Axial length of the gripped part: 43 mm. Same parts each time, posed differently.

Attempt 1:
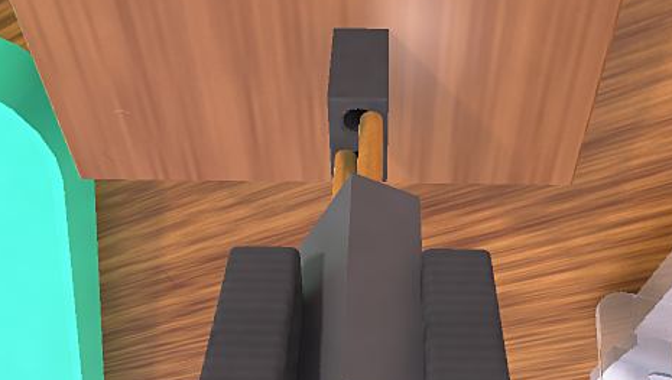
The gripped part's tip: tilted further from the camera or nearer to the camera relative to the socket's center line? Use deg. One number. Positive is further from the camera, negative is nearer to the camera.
0

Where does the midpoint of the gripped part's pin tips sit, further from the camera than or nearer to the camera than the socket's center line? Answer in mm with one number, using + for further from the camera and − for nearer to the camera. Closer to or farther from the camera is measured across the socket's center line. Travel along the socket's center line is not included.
-2

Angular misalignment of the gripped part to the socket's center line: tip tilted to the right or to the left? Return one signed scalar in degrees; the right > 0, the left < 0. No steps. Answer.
0

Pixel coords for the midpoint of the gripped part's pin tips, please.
[358, 139]

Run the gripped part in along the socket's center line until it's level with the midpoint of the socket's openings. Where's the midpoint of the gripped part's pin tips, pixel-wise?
[358, 135]

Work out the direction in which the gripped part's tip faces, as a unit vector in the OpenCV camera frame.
[0.01, -0.70, 0.71]

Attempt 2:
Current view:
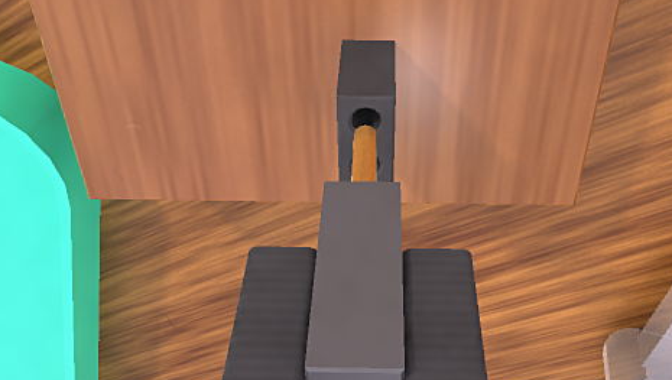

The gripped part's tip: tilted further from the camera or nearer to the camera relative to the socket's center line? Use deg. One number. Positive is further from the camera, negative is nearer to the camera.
0

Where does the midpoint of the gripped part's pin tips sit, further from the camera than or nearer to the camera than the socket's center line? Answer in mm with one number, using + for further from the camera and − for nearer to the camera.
0

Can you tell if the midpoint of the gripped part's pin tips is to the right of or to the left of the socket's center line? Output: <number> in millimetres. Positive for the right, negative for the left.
0

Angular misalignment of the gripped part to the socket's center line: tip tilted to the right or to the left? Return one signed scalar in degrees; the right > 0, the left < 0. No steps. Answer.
0

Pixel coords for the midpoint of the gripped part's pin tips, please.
[365, 157]

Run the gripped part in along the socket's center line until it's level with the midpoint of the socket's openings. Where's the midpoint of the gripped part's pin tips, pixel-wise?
[366, 144]

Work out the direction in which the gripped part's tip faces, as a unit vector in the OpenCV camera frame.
[0.01, -0.61, 0.79]

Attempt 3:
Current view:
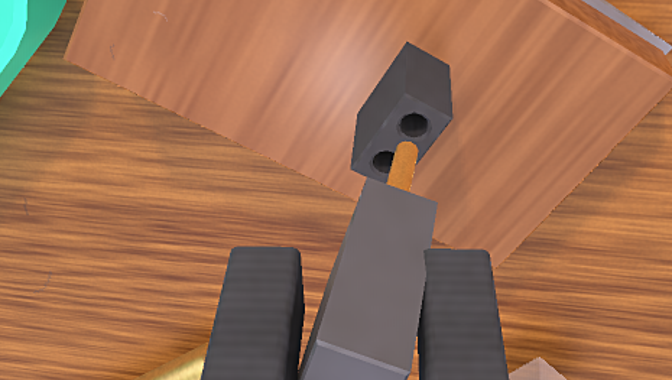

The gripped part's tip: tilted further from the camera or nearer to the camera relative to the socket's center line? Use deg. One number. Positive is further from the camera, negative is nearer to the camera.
4

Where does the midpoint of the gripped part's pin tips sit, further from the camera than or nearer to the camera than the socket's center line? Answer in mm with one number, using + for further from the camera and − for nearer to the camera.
0

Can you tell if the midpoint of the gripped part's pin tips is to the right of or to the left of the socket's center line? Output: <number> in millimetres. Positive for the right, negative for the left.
0

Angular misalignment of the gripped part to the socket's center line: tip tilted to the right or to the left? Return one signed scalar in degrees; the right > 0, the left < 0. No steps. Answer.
6

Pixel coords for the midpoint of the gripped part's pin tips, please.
[398, 172]

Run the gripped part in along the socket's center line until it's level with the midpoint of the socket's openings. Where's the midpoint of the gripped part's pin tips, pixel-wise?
[399, 145]

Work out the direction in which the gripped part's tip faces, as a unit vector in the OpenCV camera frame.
[0.16, -0.53, 0.83]

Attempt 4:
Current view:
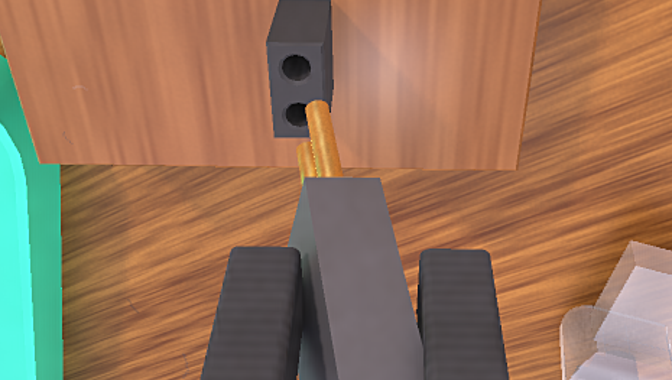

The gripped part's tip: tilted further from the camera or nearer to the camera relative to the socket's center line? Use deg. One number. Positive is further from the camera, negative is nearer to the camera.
-12

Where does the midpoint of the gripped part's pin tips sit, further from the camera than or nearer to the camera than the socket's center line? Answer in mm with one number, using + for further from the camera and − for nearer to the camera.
-1

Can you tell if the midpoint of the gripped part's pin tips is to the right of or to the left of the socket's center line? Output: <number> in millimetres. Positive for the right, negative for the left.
3

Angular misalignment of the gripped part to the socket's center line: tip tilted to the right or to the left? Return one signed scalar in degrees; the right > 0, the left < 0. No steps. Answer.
-14

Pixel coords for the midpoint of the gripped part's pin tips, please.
[311, 129]

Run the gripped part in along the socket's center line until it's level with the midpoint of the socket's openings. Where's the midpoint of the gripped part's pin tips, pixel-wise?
[317, 92]

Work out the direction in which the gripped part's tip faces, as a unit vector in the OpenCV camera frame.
[-0.19, -0.75, 0.63]

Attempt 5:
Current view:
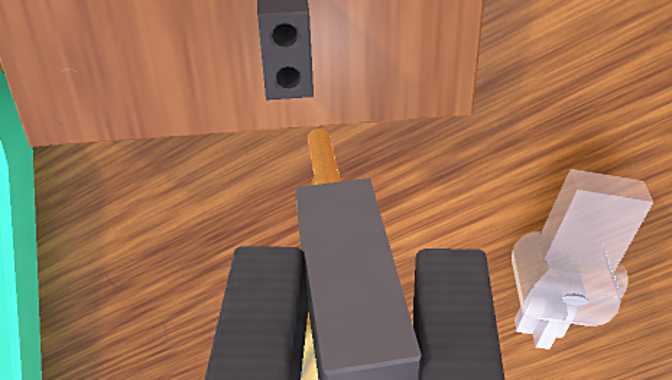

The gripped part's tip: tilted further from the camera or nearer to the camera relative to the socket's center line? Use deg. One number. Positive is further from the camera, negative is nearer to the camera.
0

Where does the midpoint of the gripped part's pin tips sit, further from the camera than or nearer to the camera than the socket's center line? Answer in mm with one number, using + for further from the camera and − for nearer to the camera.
3

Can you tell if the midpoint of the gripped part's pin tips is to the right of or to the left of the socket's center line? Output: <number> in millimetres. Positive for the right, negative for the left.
3

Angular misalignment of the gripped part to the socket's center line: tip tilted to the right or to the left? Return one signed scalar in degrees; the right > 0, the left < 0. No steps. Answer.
-3

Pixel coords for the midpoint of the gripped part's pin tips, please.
[320, 160]

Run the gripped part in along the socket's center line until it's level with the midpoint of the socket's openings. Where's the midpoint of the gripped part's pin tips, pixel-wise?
[308, 70]

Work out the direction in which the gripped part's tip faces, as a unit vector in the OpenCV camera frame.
[-0.18, -0.59, 0.78]

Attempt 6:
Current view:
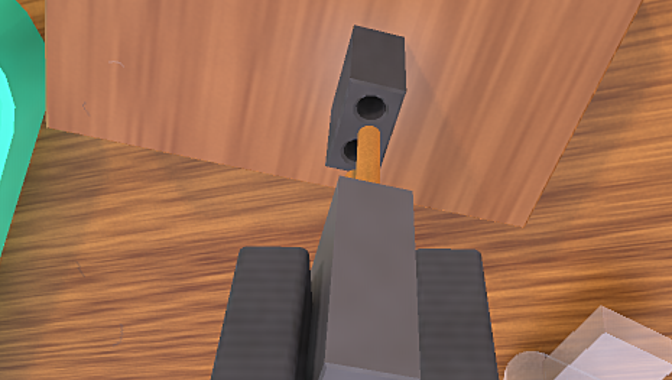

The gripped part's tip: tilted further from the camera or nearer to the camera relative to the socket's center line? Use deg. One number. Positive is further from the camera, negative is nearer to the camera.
0

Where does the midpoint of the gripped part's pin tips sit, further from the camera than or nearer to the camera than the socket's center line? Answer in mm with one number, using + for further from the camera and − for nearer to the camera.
0

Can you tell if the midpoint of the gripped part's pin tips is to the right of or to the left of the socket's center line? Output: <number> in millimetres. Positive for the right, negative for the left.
0

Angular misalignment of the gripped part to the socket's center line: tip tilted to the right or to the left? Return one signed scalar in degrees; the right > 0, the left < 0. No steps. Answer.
0

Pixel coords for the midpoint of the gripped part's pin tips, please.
[362, 157]

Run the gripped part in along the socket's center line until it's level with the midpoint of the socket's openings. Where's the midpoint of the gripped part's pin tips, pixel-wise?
[363, 134]

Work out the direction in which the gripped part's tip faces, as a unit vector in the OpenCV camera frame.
[0.01, -0.61, 0.79]

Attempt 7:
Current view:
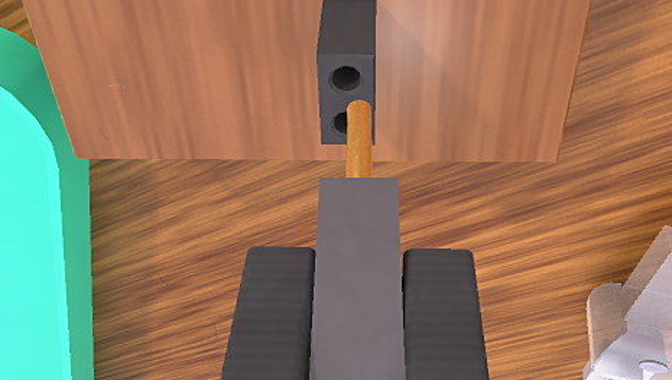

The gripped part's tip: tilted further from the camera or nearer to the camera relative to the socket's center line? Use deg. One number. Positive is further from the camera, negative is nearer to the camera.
-8

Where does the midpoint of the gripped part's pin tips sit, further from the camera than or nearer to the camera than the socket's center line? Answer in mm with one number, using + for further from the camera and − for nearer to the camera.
-1

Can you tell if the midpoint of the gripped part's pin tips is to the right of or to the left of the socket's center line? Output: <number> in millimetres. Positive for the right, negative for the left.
2

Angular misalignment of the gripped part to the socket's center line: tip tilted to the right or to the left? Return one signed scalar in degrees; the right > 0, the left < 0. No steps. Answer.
-1

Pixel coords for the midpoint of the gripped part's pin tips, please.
[359, 129]

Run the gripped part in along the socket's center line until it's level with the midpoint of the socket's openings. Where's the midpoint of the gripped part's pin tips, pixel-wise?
[360, 97]

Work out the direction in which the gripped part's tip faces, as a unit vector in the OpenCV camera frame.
[-0.01, -0.75, 0.66]

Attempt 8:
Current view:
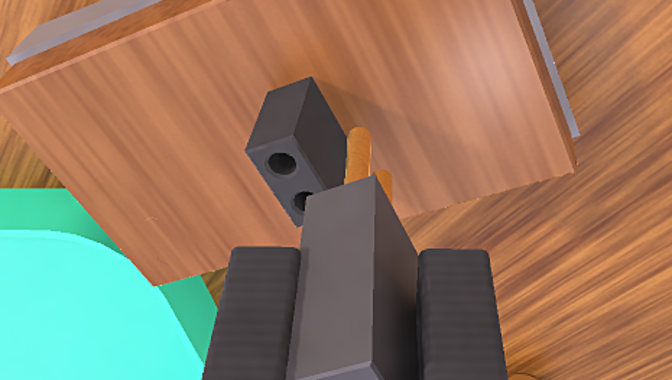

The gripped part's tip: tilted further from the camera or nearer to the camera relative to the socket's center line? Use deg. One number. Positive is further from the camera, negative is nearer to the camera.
1

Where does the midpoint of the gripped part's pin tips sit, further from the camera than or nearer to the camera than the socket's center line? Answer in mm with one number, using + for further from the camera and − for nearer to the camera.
-10

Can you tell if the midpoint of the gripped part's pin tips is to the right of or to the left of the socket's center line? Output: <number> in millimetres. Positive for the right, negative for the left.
10

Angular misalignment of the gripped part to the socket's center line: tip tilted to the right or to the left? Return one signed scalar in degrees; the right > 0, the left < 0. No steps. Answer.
-5

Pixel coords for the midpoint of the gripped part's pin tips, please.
[370, 157]

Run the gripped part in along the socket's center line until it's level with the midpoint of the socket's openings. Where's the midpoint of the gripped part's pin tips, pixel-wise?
[371, 150]

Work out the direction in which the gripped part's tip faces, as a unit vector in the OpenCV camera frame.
[0.01, -0.61, 0.79]
